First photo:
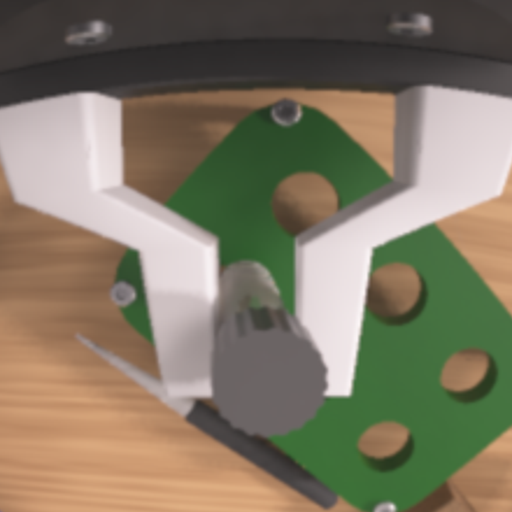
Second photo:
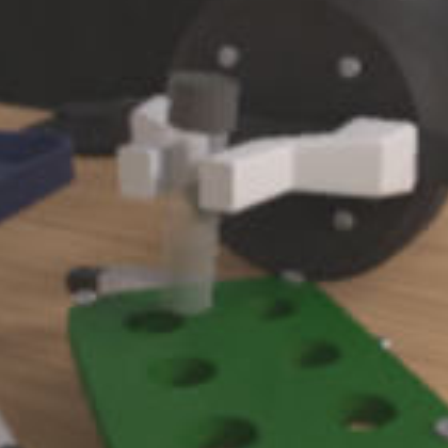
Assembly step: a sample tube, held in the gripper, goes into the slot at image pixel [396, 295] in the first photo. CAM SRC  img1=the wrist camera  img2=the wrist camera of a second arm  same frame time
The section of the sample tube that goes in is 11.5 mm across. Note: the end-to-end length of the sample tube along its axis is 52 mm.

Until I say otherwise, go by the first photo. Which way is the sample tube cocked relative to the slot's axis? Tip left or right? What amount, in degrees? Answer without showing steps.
Left, 6.7°

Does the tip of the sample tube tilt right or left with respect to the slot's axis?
Left

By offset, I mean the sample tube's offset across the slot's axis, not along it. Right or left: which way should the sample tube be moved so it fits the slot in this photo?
right

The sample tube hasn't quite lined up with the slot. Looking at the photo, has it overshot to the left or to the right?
It has overshot to the left.

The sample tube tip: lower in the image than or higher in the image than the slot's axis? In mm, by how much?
Higher, 2.5 mm

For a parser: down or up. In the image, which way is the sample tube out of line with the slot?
up

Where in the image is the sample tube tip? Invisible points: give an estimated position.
(244, 286)

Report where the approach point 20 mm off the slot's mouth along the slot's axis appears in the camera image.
(416, 321)

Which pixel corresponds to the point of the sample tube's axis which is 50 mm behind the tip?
(268, 378)

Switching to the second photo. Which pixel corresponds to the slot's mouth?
(308, 353)

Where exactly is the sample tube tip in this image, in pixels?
(185, 304)

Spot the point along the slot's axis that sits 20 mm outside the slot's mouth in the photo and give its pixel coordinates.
(310, 265)

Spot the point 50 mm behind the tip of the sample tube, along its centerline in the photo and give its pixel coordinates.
(203, 89)

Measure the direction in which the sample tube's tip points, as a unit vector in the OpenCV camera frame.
[-0.14, 0.92, 0.36]

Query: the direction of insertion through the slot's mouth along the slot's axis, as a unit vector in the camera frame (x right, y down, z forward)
[-0.03, 0.95, 0.32]

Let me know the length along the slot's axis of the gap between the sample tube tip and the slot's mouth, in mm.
4.4 mm

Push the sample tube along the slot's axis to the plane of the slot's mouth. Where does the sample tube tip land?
(185, 321)

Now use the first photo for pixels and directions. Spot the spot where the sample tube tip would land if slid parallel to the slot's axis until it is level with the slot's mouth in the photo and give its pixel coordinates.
(245, 281)
